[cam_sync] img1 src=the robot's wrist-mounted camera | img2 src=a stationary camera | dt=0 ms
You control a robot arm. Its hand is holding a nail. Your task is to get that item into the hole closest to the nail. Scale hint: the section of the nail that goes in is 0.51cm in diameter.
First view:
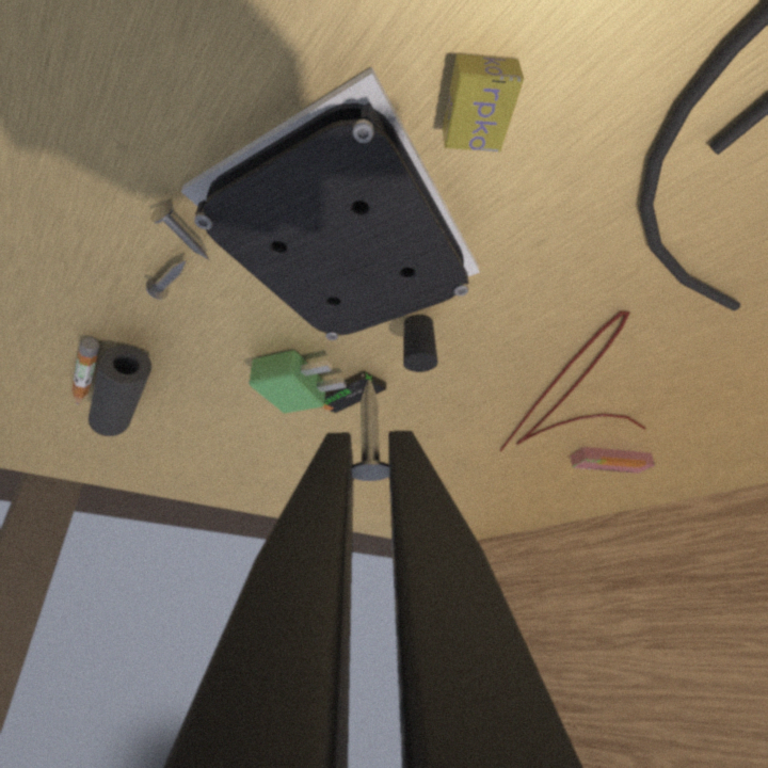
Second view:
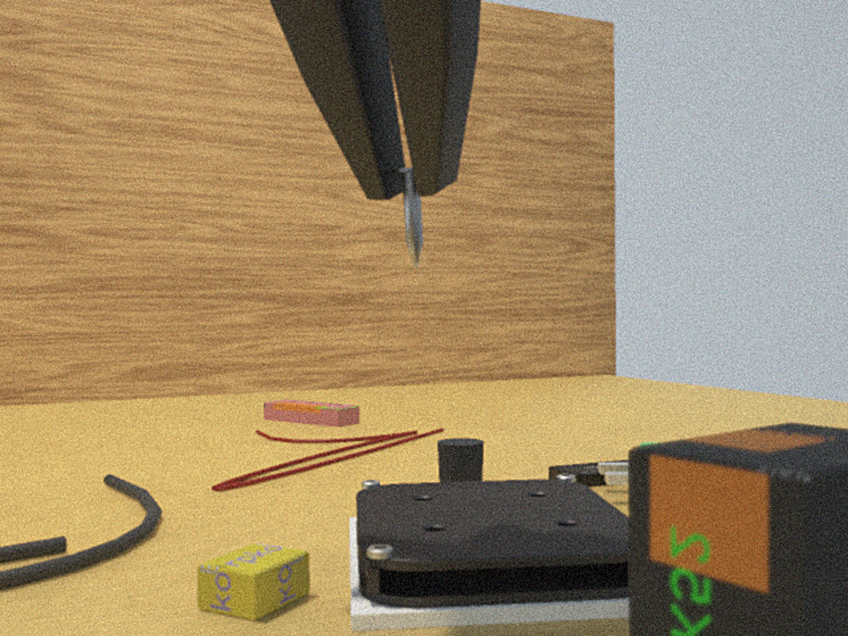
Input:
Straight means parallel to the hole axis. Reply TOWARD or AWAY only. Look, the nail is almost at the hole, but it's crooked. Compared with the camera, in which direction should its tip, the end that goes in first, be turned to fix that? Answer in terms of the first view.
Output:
TOWARD
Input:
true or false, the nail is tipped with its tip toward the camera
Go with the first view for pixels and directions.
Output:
false
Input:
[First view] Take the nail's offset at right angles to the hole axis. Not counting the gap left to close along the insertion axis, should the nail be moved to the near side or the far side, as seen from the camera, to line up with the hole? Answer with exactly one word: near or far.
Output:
far
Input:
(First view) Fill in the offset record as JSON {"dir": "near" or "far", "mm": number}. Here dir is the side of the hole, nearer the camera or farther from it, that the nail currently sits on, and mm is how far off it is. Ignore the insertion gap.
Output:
{"dir": "near", "mm": 2.2}
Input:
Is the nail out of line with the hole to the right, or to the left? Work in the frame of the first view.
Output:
right
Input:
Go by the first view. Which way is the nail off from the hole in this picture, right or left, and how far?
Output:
Right, 4.2 mm
